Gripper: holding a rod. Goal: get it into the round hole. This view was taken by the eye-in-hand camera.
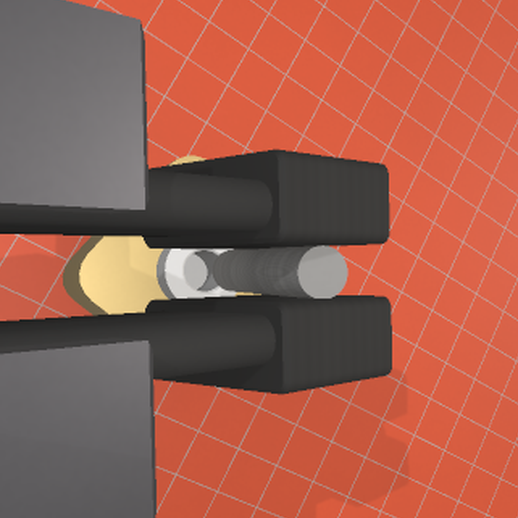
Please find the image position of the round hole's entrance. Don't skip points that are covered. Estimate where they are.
[205, 270]

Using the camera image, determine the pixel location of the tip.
[232, 270]

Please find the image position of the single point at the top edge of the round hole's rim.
[205, 250]

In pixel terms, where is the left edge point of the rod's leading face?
[212, 270]

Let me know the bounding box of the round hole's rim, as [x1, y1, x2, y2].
[184, 250, 225, 291]

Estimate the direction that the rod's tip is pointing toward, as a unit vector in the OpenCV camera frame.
[-0.53, -0.02, 0.85]

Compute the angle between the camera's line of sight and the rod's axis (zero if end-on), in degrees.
18

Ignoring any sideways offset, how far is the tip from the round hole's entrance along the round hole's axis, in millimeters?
18.1 mm

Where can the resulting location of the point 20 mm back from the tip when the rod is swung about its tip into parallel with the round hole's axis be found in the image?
[281, 266]

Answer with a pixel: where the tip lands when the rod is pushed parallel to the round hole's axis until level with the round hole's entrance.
[199, 273]

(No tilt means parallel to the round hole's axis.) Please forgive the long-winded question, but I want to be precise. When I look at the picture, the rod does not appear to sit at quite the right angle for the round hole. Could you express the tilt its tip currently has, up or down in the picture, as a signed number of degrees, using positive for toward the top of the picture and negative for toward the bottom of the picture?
+2°

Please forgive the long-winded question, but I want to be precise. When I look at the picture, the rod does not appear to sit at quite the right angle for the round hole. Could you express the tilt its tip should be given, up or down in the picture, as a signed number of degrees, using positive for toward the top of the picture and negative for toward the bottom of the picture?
-2°

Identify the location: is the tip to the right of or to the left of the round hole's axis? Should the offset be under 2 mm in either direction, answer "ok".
ok

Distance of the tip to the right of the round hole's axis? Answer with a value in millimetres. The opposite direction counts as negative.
-0.9
